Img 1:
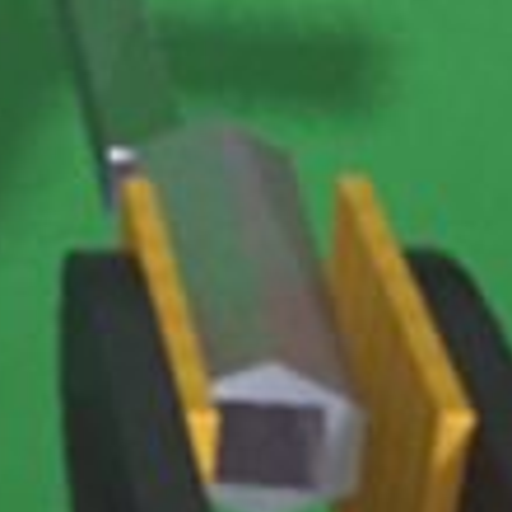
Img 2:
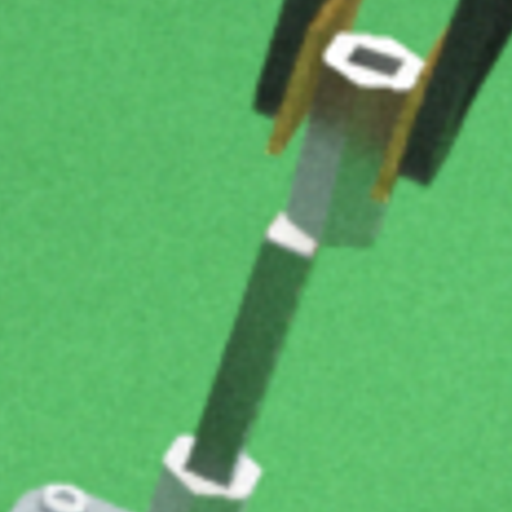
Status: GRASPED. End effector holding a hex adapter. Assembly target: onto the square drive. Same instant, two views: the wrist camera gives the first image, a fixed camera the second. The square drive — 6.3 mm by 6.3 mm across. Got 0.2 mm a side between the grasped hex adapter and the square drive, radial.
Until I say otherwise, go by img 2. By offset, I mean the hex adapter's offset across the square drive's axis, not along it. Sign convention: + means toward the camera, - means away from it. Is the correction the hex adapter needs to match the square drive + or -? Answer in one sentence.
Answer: The correction is +.

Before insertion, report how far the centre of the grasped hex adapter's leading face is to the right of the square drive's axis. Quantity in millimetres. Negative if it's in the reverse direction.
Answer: 3.9

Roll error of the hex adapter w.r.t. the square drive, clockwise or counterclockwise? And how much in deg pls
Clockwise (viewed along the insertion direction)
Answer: 0 degrees

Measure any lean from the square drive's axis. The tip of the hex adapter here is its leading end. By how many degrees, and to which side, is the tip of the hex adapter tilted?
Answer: 5° to the right

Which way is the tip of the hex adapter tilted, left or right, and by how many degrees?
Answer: Right, 5 degrees
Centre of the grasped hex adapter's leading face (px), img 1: [208, 183]
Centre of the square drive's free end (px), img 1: [150, 188]
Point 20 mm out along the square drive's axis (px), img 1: [215, 417]
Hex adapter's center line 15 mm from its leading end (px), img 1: [242, 343]
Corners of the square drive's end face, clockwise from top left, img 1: [109, 154], [196, 153], [191, 220], [106, 221]
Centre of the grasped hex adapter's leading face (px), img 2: [333, 224]
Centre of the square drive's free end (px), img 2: [295, 233]
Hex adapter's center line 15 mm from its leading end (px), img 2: [360, 118]
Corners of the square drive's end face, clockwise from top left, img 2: [279, 210], [327, 231], [311, 255], [263, 234]
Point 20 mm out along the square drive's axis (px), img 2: [343, 99]
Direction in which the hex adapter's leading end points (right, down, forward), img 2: [-0.25, 0.83, 0.50]
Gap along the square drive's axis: 1.9 mm
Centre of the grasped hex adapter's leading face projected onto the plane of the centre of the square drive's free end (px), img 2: [328, 237]
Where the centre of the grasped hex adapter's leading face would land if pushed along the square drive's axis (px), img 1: [202, 164]
